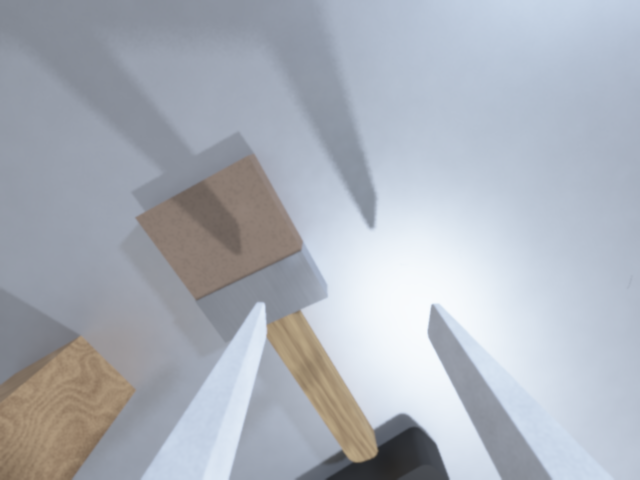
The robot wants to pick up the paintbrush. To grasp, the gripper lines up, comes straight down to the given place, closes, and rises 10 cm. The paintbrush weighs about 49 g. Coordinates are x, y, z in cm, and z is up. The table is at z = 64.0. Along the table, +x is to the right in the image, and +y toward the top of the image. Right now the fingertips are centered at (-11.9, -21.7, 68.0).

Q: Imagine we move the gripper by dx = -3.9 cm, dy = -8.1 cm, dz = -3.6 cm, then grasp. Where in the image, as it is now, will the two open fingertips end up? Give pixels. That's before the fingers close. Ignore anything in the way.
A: (217, 402) and (322, 402)

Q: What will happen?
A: A finger hits the paintbrush on the way in.

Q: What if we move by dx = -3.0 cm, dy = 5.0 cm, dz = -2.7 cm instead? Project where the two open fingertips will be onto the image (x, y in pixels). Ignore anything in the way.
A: (193, 170) and (344, 171)
